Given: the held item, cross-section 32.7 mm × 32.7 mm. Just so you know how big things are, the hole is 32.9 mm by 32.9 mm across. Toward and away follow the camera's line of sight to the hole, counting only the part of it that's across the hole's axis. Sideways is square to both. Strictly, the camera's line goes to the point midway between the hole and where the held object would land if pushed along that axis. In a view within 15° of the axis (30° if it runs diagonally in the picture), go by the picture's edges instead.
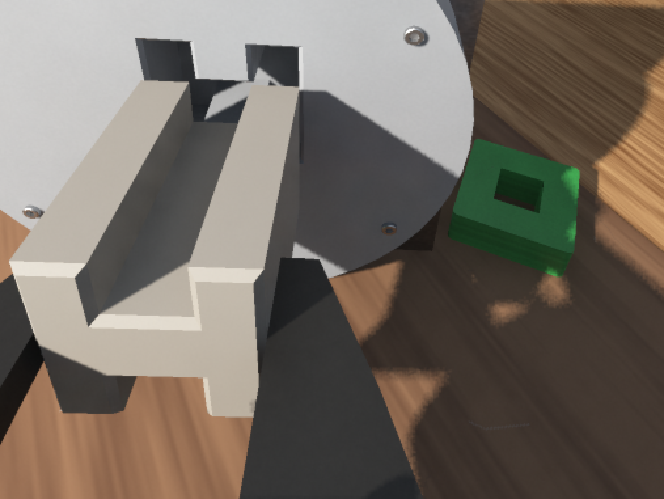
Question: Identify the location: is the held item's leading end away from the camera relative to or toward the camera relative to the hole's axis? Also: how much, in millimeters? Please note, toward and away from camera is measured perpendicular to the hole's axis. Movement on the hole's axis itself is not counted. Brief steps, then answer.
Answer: Leading end at (226, 143), hole at (226, 106)
Gap along the axis ≈ 6.1 mm
Pushed straight in, it lands at (232, 124)
Its miss has a component of 16.4 px away from the camera
Scale that way ≈ 3.2 px/mm
Offset = 16.4 / 3.2 = 5.1 mm
Answer: 5.1 mm away
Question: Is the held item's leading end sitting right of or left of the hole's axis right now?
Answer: Right
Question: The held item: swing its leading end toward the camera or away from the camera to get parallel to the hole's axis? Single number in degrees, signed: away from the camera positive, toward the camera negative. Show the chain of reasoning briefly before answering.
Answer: If it were straight, the held item would be seen about 47° from end-on
It's seen about 39° from end-on
Its back end leans 47 - 39 = 8° toward the camera, so its leading end points away from the camera
Answer: -8
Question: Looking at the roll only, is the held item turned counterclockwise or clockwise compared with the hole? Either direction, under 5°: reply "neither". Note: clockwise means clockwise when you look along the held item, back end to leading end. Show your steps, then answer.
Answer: Across its leading end, its midline runs from (158, 141) to (294, 146)
Matched to the hole, that would run from (158, 141) to (294, 146)
So it's rolled about 0°
Answer: neither
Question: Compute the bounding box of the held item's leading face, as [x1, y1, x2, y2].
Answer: [151, 83, 294, 197]
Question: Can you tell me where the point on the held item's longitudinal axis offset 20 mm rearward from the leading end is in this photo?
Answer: (203, 208)
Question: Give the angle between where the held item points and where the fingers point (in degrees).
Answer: 0
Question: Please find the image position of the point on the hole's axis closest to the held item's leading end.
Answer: (220, 124)
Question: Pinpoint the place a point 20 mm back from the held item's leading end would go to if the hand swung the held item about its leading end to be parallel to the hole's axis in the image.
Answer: (202, 217)
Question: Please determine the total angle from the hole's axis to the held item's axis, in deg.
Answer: 7
